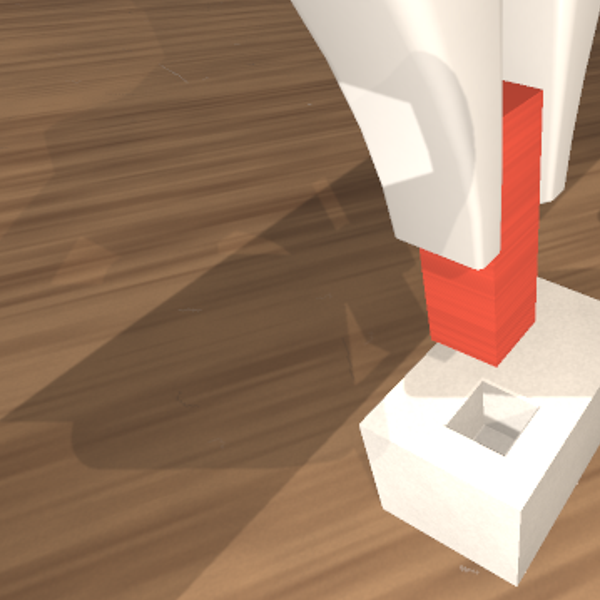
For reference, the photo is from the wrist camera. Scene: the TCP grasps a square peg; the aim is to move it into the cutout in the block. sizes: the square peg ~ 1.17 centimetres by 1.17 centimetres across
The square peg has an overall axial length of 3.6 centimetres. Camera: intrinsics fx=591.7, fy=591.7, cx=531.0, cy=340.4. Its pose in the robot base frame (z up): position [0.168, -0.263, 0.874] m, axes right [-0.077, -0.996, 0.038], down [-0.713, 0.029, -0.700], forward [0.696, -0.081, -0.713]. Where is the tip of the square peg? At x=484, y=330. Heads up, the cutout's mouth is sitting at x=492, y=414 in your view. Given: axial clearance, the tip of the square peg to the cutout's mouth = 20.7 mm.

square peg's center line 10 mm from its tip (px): x=481, y=279
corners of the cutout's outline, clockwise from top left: x=482, y=379, x=538, y=405, x=504, y=453, x=445, y=424
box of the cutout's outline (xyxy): [445, 379, 538, 453]
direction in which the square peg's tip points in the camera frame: [-0.02, 0.72, 0.69]
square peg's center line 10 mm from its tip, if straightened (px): x=482, y=281
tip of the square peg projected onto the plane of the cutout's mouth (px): x=486, y=411
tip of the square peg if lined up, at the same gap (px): x=491, y=333
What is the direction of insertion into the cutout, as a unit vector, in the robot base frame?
[0.00, 0.00, -1.00]
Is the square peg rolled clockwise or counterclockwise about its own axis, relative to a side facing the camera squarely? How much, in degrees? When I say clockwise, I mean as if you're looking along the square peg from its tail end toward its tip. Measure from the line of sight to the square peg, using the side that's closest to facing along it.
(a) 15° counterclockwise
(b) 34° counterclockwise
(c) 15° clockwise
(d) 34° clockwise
d
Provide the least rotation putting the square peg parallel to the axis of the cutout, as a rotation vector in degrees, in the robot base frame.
[1, -2, 0]
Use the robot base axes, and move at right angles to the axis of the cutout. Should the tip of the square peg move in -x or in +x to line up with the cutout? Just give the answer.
-x
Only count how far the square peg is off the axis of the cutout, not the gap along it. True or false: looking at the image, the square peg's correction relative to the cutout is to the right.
True
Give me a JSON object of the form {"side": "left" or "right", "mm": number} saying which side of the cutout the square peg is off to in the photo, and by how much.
{"side": "left", "mm": 1.1}
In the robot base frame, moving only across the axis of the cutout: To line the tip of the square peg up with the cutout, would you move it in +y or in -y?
-y
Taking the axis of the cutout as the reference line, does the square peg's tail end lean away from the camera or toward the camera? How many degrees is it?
2° away
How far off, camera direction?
0.7 mm too far from the camera.
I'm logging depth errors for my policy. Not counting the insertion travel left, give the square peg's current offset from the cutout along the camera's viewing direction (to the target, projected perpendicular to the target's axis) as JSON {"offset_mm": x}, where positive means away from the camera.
{"offset_mm": 0.7}
